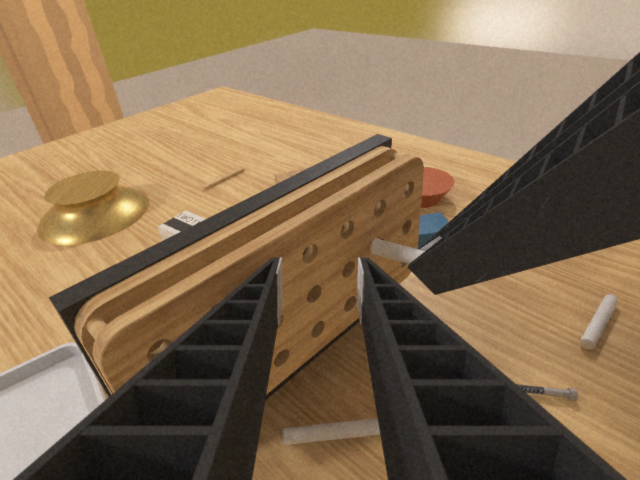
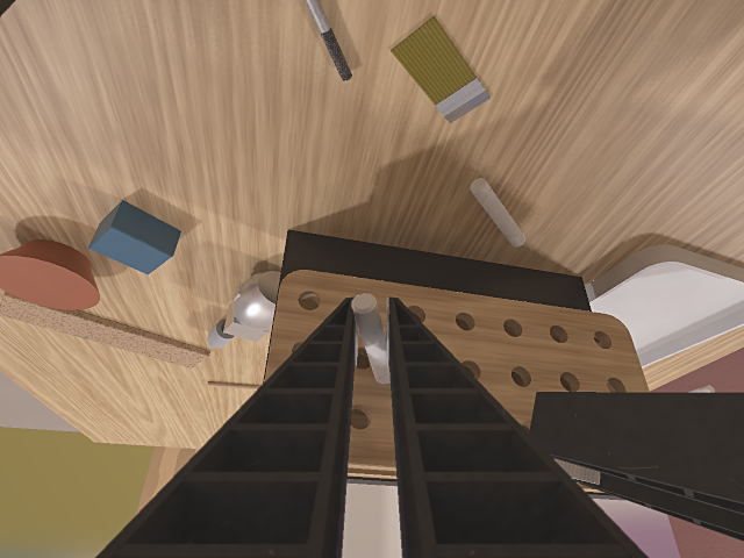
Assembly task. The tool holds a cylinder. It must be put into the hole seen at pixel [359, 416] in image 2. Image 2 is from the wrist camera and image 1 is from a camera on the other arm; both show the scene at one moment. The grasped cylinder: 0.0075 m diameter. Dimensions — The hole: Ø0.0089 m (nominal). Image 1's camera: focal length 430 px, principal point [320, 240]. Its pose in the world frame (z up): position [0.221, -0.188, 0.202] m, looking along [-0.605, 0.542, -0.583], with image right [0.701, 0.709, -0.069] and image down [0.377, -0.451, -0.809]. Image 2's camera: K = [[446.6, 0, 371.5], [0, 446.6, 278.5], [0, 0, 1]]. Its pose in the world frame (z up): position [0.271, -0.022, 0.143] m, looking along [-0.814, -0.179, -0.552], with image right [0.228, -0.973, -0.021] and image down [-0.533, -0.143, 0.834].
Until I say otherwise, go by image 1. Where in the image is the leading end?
[371, 245]

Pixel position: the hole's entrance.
[379, 208]

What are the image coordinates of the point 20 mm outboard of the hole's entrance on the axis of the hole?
[416, 223]

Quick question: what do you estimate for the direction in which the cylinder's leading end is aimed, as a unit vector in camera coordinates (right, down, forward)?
[-0.92, -0.25, 0.30]

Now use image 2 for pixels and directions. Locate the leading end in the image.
[384, 376]

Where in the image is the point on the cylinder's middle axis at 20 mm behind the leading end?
[377, 349]

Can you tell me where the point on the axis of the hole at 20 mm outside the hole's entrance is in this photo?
[372, 399]

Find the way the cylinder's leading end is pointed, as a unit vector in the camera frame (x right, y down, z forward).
[0.15, 0.62, 0.77]

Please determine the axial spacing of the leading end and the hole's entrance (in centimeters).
0.23

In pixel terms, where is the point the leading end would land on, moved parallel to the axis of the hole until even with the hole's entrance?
[383, 378]

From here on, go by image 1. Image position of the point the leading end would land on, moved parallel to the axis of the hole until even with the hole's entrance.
[368, 243]

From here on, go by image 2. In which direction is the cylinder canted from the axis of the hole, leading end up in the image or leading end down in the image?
Down

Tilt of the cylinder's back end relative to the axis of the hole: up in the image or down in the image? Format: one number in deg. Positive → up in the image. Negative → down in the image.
5.8

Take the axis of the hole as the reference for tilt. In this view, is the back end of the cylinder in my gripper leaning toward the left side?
Yes

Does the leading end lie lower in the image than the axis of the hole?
No

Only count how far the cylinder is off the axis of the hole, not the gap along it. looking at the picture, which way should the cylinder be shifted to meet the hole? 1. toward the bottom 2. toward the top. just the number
1

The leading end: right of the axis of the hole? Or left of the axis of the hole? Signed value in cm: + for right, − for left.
0.89

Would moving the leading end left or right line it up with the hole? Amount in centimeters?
0.89 cm left

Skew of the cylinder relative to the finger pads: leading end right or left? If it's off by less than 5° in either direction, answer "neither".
Right

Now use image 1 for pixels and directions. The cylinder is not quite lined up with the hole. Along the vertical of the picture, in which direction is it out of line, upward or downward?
Downward

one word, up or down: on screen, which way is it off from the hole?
down
